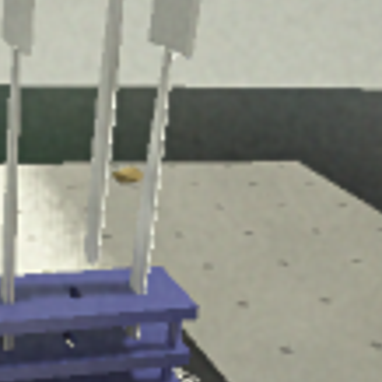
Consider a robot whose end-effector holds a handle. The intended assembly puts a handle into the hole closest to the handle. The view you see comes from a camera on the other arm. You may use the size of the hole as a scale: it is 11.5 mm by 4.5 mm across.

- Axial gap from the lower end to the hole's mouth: 13.1 mm
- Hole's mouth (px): x=73, y=291
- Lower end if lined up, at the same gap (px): x=76, y=259

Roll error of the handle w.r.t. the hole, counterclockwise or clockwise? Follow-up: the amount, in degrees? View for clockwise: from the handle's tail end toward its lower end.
Unclear from this view: probably between 46 degrees clockwise and 10 degrees counterclockwise. A closer look or another angle would help.
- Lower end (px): x=90, y=262

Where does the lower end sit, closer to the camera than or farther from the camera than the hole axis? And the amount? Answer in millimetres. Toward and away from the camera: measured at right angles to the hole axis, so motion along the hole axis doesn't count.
Unclear from this view: probably between 8.0 mm closer and 5.0 mm farther. I'd look again from closer, or from another side.
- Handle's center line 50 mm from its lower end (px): x=104, y=120

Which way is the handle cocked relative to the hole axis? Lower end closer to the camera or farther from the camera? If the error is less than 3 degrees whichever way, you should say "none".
none
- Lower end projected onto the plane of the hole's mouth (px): x=87, y=294
